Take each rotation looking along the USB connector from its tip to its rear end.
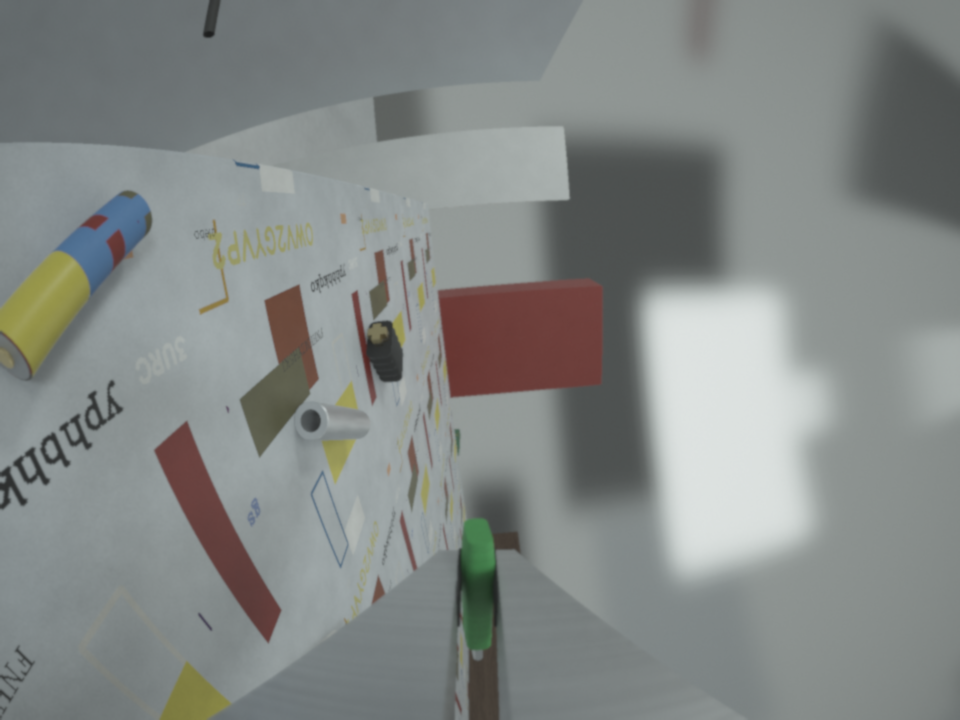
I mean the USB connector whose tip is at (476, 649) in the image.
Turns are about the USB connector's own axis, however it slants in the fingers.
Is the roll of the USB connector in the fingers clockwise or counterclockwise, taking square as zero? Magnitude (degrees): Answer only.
clockwise, 9.5°
